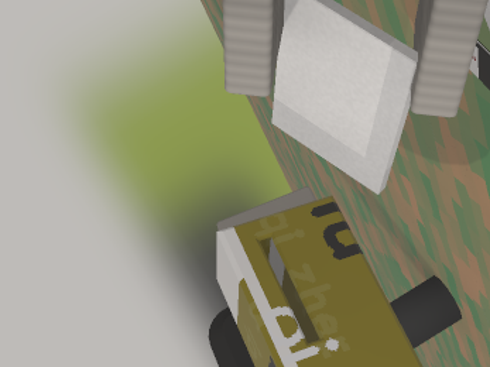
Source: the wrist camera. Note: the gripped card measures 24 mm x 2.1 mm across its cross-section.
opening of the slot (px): x=289, y=287
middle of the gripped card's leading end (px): x=327, y=155
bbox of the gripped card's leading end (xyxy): [271, 117, 384, 195]
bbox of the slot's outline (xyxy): [259, 235, 320, 342]
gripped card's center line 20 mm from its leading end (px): x=342, y=76
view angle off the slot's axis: 29°
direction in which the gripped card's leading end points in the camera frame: [-0.06, 0.44, 0.90]
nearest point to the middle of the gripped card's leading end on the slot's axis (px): x=299, y=223
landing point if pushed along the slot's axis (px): x=314, y=224
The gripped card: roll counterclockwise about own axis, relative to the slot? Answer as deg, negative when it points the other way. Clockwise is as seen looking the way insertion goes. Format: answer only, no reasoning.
29
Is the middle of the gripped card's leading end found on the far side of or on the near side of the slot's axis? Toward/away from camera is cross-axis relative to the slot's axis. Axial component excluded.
far side
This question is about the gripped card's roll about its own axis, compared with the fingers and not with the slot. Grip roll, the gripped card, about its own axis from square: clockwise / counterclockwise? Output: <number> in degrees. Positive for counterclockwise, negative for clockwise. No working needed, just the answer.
-31
